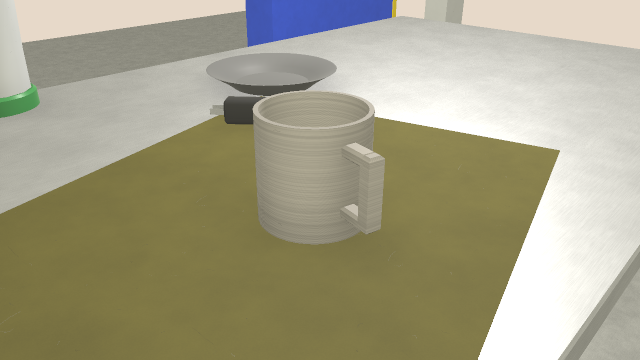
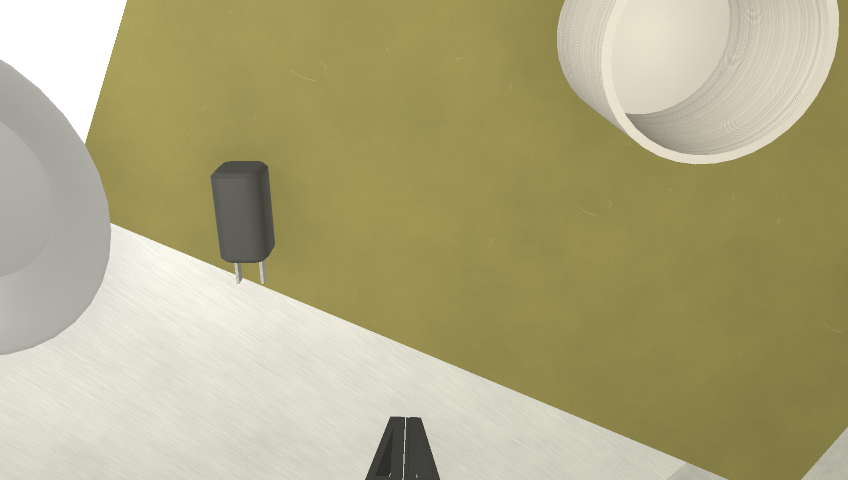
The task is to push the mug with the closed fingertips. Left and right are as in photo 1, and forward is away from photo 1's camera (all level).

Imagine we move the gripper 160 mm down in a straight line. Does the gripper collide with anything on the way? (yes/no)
no
